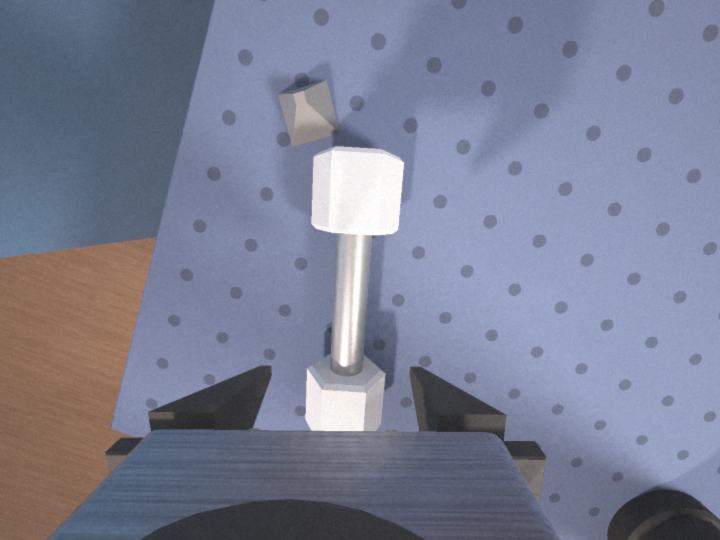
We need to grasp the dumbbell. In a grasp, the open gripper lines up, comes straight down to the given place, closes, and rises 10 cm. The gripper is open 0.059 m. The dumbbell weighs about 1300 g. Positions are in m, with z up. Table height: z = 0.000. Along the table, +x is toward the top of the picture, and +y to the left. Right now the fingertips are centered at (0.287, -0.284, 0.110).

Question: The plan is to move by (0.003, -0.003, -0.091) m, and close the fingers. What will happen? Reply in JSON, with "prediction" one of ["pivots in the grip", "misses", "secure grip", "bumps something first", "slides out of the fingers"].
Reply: {"prediction": "secure grip"}

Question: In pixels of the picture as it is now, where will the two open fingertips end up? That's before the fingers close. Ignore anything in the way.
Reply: (313, 299) and (394, 300)

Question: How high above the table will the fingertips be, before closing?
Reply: 0.019 m

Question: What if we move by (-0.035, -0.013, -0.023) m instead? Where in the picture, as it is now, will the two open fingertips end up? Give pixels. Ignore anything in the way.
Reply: (313, 409) and (425, 410)

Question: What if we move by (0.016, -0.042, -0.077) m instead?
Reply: (367, 288) and (456, 288)
